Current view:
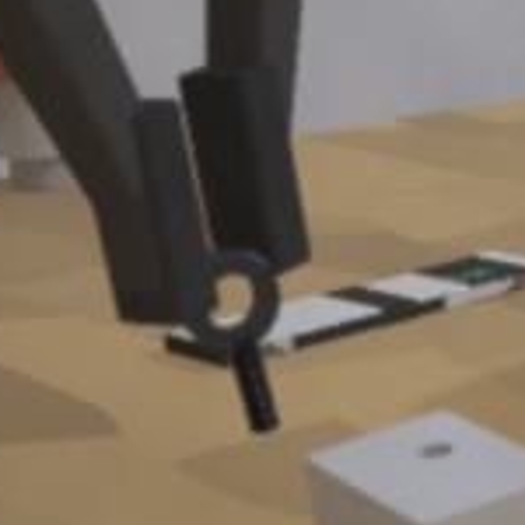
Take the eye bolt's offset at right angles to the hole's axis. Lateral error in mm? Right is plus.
-24 mm

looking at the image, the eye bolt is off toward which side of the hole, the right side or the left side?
the left side

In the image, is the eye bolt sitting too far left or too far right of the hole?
Left

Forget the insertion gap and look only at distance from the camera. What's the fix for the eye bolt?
Move it toward the camera.

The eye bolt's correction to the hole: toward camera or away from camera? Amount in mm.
Toward camera, 20 mm.

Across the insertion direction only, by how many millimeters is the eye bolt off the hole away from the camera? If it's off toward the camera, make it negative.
+20 mm

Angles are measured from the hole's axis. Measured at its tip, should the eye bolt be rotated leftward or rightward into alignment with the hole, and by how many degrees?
Leftward, 3°

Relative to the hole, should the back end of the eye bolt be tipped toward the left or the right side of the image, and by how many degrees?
Toward the right side, 3 degrees
